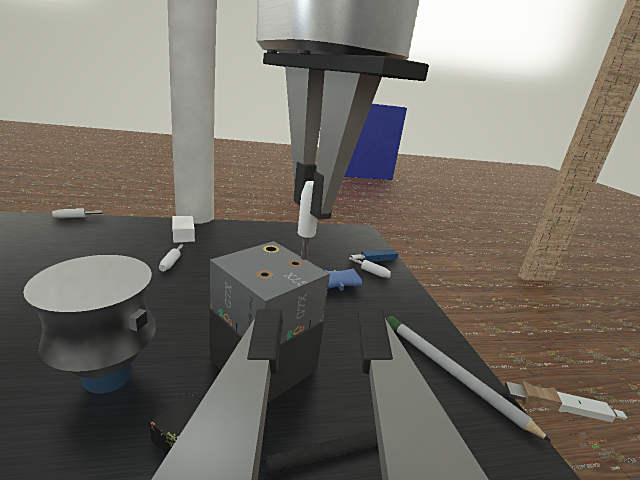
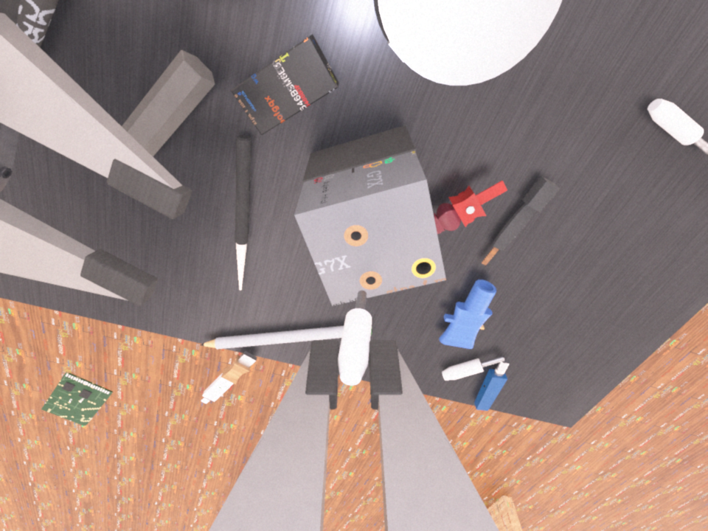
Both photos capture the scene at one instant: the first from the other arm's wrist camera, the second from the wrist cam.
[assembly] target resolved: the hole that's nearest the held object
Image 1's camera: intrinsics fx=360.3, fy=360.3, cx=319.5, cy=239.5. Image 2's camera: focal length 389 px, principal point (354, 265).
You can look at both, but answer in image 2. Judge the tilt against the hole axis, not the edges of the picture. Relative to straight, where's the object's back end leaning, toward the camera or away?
It's leaning toward the camera.

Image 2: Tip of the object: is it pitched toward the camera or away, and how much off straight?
Away, 3.6°

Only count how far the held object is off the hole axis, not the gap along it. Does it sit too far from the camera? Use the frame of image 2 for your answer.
Yes.

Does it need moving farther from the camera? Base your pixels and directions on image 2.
No.

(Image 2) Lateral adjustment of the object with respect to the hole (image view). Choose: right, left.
Right

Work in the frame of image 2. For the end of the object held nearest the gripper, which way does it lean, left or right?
left

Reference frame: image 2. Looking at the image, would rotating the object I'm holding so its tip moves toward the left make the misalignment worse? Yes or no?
No
